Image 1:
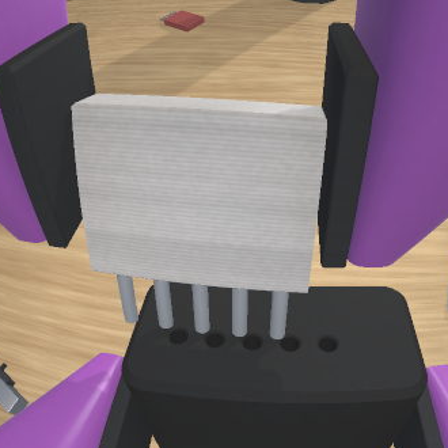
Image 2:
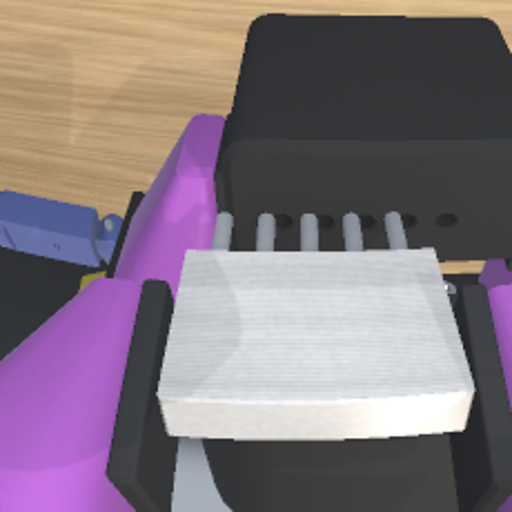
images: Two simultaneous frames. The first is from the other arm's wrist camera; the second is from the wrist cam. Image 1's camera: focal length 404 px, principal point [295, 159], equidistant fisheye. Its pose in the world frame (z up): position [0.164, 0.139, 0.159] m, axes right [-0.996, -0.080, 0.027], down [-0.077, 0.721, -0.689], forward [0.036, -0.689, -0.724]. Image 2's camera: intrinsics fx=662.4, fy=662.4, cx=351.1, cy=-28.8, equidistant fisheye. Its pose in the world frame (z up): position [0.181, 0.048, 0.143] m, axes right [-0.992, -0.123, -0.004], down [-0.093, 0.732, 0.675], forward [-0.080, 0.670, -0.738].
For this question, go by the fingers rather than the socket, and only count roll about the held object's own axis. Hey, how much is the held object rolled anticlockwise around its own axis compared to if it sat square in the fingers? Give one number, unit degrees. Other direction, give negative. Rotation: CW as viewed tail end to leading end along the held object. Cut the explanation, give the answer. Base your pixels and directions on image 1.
0

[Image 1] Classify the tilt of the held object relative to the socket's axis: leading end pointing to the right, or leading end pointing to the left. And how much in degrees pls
Left, 3 degrees

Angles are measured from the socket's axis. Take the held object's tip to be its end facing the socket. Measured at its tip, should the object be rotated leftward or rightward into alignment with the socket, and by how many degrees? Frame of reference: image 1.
Rightward, 3°

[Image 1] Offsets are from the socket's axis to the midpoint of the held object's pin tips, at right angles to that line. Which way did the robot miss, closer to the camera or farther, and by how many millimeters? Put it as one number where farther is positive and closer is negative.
+2.5 mm

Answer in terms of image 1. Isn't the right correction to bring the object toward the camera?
Yes

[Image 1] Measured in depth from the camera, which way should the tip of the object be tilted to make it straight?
Away from the camera

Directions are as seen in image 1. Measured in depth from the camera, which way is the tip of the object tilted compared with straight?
Toward the camera

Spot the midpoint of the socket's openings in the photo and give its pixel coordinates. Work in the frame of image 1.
[251, 341]

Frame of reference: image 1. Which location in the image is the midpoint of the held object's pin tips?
[202, 328]

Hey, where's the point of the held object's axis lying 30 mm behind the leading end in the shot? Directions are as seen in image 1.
[197, 106]

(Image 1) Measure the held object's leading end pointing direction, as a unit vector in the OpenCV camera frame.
[-0.08, 0.94, 0.32]

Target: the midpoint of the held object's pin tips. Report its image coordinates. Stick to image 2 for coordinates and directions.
[308, 219]

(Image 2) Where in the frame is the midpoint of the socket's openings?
[364, 223]

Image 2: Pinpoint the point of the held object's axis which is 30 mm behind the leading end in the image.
[317, 419]

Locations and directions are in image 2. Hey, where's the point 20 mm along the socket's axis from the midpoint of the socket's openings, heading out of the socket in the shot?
[374, 357]

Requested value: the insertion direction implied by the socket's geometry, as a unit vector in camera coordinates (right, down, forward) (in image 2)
[-0.04, -0.39, 0.92]

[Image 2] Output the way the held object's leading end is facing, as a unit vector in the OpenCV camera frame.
[-0.07, -0.26, 0.96]

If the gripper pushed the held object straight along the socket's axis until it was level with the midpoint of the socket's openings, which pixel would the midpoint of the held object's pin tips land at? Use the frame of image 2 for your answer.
[308, 216]

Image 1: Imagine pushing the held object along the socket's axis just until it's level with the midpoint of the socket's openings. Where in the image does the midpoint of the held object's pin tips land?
[202, 331]

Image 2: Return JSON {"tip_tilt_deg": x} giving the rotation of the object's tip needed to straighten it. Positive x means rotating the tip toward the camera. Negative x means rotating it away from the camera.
{"tip_tilt_deg": 8}

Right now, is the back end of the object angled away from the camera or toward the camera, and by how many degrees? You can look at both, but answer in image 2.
Toward the camera, 8 degrees

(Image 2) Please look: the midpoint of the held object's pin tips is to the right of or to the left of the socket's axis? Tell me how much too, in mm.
Left, 6.8 mm
